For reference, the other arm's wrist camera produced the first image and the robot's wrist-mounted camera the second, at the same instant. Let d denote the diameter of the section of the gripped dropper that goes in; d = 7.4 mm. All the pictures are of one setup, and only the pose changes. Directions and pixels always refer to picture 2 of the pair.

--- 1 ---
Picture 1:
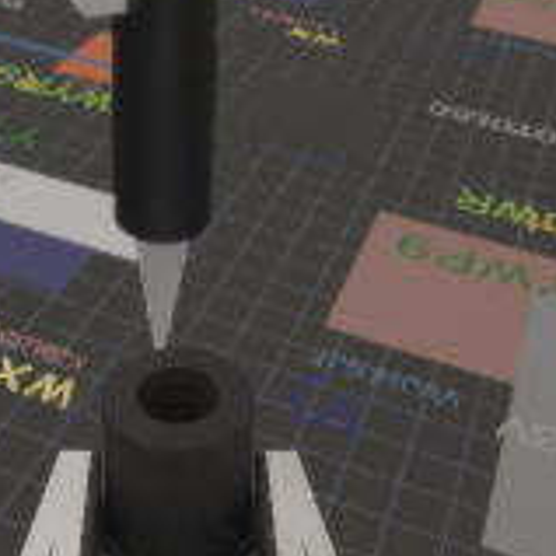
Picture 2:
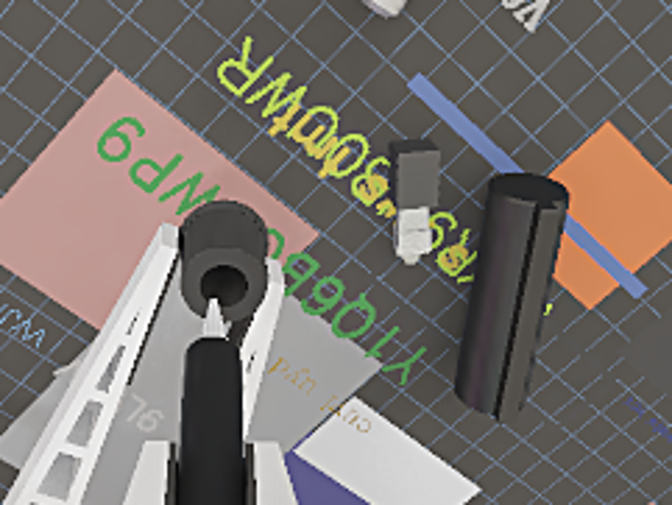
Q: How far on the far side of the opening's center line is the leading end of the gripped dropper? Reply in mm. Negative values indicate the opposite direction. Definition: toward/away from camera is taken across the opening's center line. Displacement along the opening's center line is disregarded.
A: -1
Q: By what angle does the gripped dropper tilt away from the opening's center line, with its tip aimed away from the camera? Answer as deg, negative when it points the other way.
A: -3.8
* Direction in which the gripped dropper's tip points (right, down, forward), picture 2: [0.01, -0.48, 0.88]

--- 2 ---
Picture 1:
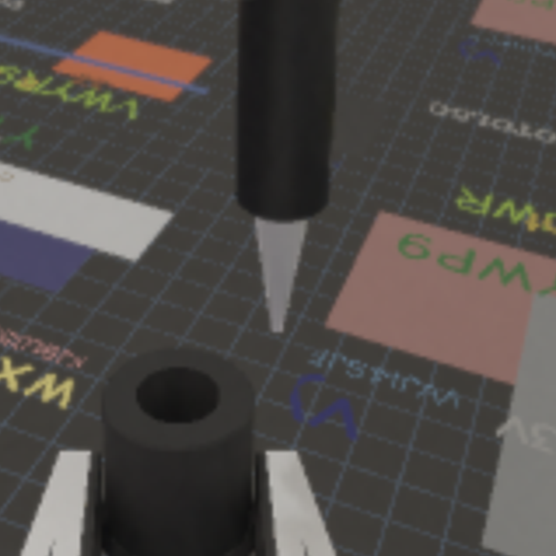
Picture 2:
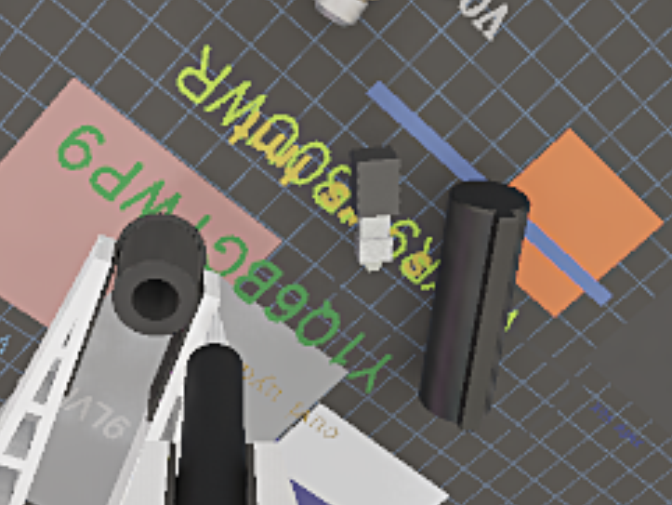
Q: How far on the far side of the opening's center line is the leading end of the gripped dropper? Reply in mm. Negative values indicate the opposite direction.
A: -1
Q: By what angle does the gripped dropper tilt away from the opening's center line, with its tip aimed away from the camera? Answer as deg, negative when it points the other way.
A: 0.0
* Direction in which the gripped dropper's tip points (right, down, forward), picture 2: [0.02, -0.42, 0.91]

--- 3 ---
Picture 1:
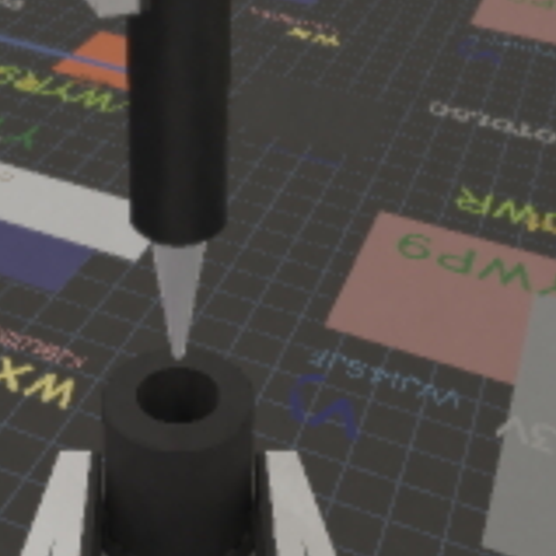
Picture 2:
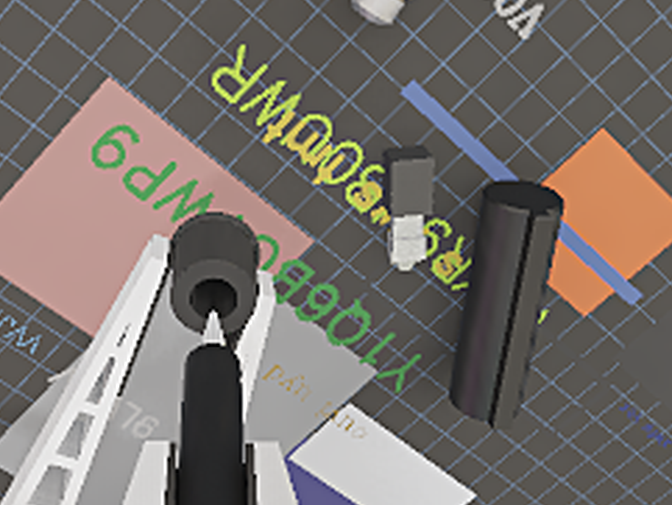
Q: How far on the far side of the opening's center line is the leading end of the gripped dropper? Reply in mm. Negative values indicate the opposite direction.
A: 0
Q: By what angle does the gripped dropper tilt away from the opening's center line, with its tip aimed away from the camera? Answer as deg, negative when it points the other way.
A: 0.0
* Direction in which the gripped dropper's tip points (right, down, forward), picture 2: [0.01, -0.42, 0.91]

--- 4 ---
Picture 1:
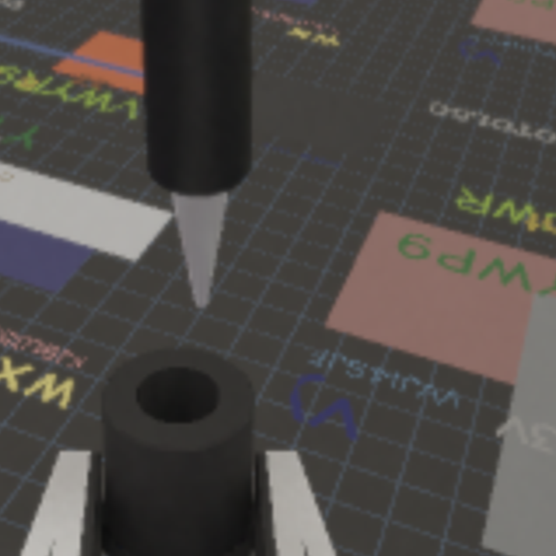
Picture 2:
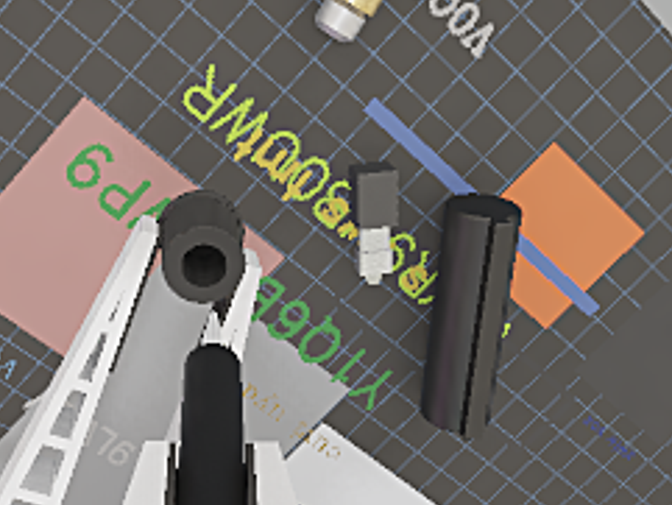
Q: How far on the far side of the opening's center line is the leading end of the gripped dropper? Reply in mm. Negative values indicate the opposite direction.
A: +4
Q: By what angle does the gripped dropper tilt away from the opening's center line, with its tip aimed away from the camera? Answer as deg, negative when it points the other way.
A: -4.6
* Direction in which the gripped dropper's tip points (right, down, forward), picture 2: [0.01, -0.42, 0.91]

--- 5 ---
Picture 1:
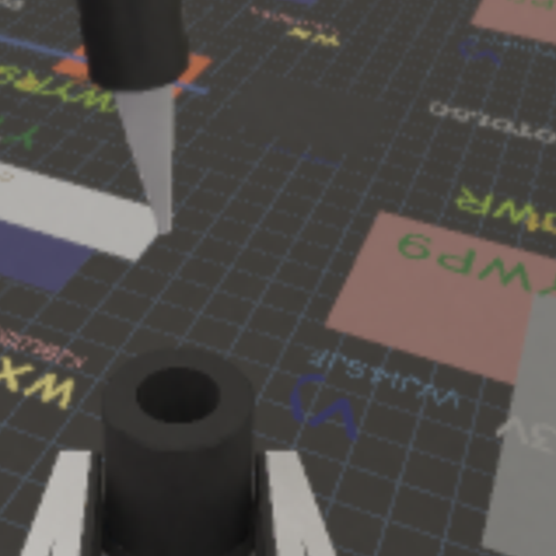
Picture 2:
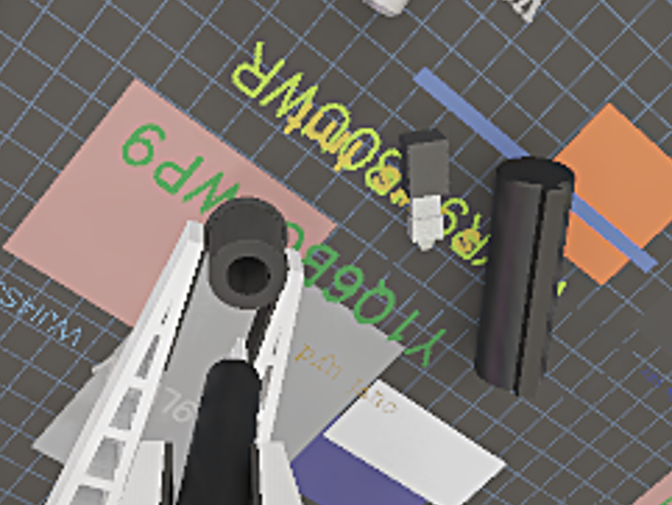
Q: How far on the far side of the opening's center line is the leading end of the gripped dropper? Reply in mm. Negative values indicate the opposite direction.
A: +1
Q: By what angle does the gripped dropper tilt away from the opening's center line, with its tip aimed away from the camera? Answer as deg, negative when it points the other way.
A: +7.4
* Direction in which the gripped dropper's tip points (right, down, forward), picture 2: [0.11, -0.30, 0.95]
